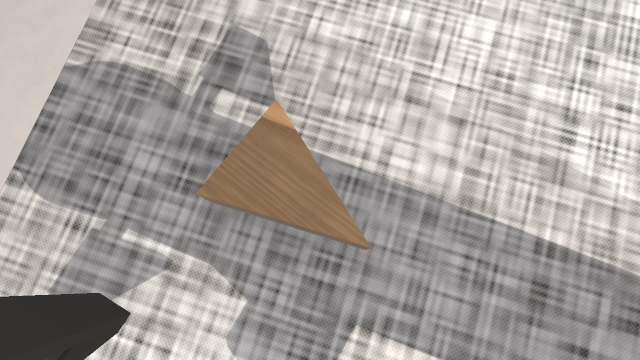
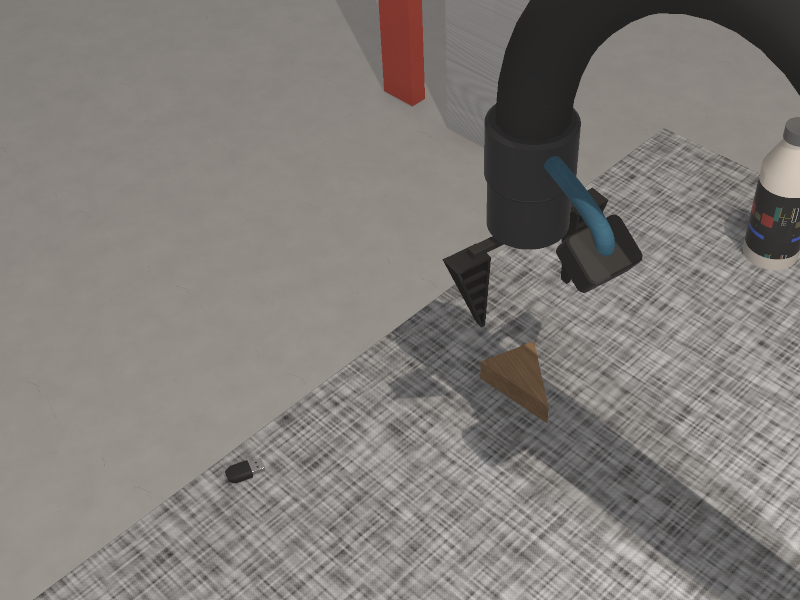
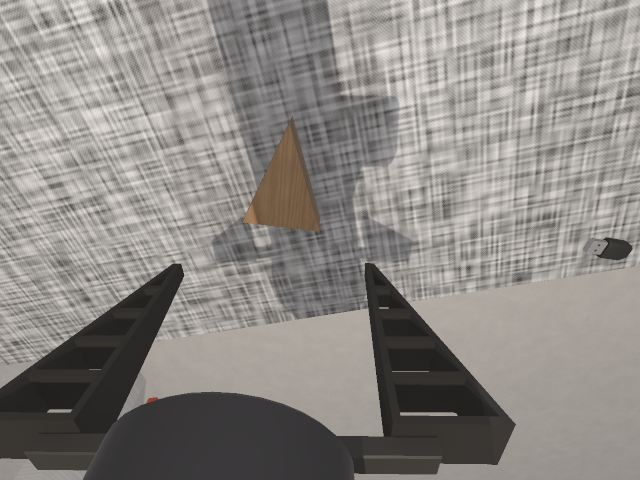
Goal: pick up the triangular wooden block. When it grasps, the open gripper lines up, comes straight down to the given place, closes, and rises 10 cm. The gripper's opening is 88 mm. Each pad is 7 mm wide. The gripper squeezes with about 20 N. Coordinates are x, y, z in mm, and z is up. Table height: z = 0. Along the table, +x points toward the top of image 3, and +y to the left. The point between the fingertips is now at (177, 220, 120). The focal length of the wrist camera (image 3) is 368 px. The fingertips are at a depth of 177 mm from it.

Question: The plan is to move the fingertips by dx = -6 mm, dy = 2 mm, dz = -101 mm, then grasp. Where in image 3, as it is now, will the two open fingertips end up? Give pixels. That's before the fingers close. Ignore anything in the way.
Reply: (228, 193) and (350, 193)

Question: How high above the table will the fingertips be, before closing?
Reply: 19 mm

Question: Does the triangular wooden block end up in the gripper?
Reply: Yes

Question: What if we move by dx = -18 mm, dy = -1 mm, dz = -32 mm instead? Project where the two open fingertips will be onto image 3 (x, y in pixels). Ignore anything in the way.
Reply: (208, 262) and (359, 262)

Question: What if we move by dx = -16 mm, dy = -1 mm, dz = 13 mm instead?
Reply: (182, 313) and (367, 313)
